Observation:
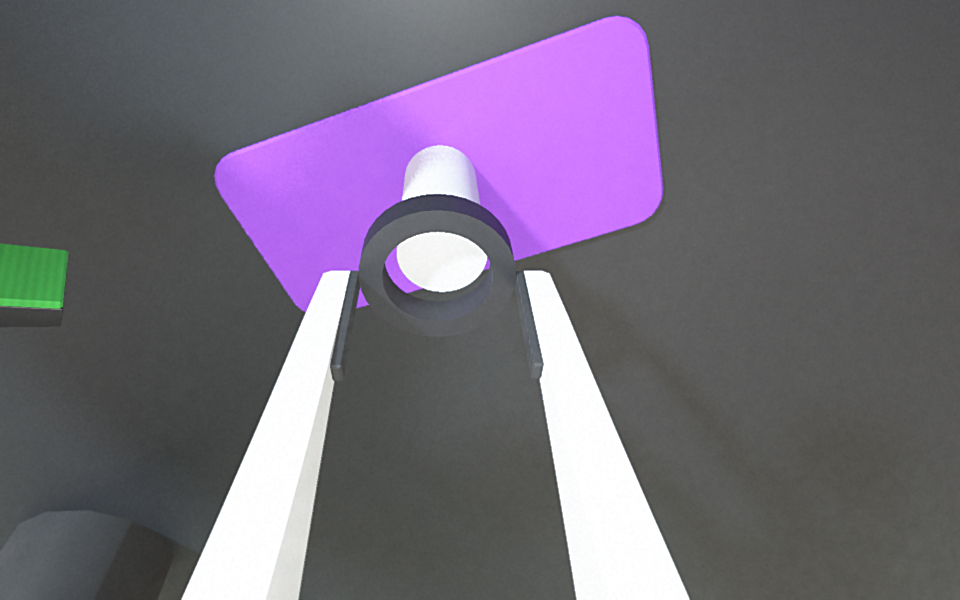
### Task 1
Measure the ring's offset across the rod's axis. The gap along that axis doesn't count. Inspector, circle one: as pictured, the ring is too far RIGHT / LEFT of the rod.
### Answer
Left
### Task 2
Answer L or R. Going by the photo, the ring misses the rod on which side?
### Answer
L
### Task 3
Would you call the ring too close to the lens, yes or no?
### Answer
No
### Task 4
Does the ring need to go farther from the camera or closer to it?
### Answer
Closer to the camera, by 1.0 mm.
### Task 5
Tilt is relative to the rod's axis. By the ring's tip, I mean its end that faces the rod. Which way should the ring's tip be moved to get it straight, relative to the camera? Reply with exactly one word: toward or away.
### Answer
away
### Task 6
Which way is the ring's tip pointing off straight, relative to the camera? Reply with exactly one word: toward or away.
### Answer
toward
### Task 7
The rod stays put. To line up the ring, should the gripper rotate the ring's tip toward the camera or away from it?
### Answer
Rotate the tip 2° away from the camera.
